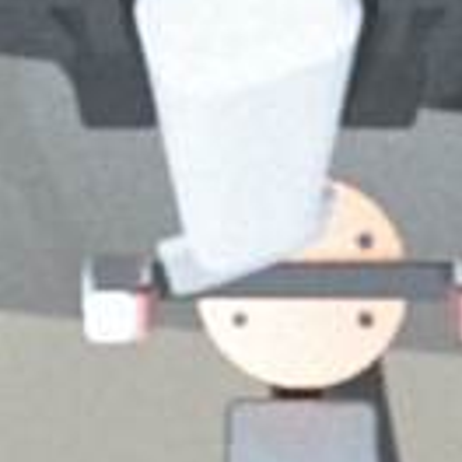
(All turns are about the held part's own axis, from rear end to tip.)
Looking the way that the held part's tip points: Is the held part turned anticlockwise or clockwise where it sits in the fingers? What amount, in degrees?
20° anticlockwise
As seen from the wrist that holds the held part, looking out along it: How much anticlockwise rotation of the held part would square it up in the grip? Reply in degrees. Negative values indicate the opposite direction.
-20
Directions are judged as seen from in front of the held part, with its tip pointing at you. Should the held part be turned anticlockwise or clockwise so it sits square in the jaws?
Anticlockwise
